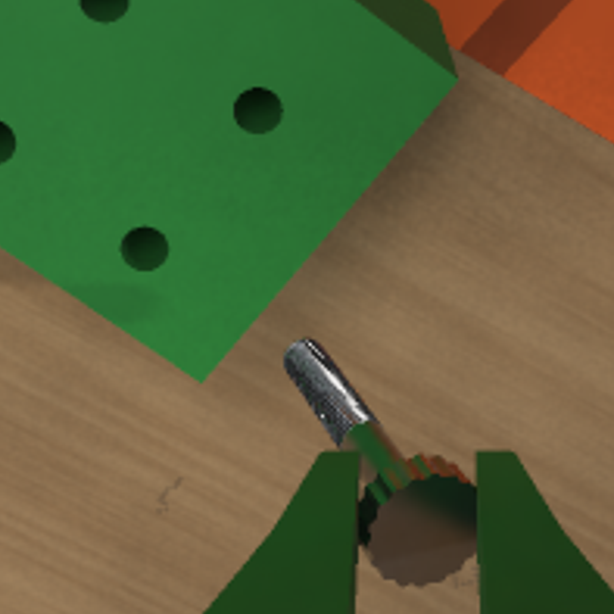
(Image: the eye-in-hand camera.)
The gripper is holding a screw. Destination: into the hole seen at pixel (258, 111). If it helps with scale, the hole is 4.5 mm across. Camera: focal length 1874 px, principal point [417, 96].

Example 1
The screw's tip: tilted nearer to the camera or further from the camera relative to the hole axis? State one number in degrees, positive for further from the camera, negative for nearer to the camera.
-0.8

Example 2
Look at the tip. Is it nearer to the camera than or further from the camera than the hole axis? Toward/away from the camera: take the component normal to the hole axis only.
further

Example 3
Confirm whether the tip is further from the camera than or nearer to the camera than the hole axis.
further

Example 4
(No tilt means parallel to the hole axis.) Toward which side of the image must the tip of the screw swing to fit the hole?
Right

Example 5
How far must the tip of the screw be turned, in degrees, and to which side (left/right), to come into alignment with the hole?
17.1 degrees, right

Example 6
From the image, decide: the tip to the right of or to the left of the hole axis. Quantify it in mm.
3.8 mm right

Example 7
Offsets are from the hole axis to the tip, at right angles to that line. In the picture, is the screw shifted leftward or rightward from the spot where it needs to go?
It's shifted rightward.
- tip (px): [303, 357]
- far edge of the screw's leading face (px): [303, 377]
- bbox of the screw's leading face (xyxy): [281, 337, 324, 378]
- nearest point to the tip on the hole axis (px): [257, 153]
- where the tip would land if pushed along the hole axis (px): [301, 303]
